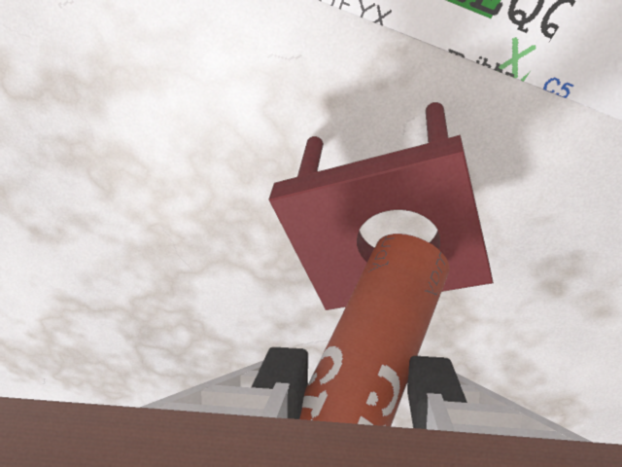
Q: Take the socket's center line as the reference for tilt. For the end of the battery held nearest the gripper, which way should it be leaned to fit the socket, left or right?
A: right
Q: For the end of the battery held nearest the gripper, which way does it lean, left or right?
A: left
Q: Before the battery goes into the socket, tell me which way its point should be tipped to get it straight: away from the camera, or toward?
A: Away
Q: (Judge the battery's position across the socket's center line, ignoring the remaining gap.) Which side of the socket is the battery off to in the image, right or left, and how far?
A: Right, 3.4 mm
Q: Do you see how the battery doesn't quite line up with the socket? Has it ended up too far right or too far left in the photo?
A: It's ended up too far right.
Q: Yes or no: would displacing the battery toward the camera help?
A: Yes
